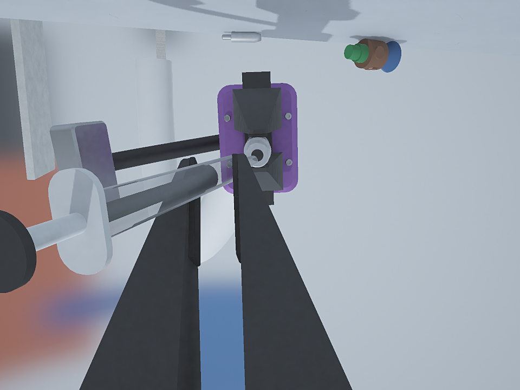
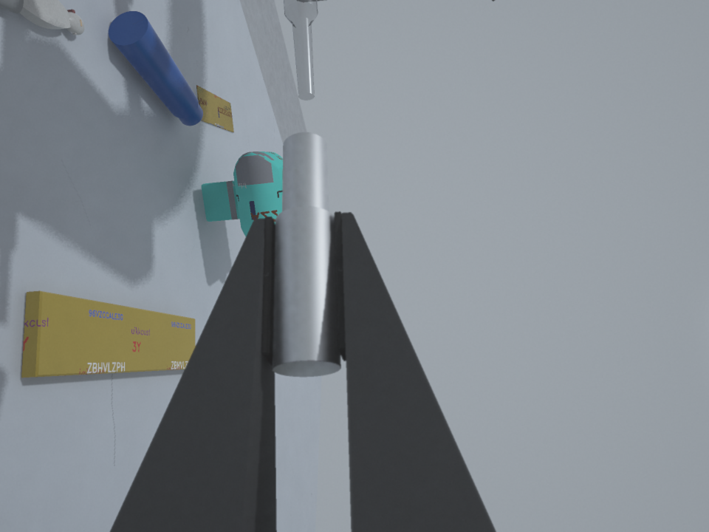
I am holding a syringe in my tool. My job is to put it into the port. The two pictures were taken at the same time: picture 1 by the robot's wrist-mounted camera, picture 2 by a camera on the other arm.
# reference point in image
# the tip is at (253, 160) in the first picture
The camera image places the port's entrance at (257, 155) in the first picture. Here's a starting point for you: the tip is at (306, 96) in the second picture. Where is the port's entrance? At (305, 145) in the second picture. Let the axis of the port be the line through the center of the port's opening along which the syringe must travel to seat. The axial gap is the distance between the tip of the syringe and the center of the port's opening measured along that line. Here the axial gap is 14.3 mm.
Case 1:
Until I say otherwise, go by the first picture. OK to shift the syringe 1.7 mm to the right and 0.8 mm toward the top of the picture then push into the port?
No. Tilt the syringe's back end 16 degrees to the right, pivoting on its tip. Then make that move, and guide it straight in.
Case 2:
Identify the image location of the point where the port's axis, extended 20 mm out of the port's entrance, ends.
(257, 160)
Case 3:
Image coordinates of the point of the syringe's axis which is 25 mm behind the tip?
(233, 167)
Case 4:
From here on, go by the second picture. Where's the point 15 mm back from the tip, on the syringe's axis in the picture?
(303, 43)
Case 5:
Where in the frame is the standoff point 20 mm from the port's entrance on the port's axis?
(304, 85)
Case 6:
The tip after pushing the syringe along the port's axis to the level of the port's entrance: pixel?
(307, 140)
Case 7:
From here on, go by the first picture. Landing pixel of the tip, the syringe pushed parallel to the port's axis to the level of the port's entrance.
(253, 157)
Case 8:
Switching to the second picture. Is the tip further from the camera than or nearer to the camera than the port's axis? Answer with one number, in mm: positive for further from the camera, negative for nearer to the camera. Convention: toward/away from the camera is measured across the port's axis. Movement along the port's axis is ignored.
-1.8
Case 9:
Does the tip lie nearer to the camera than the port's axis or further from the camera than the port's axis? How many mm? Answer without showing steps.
nearer, 1.8 mm
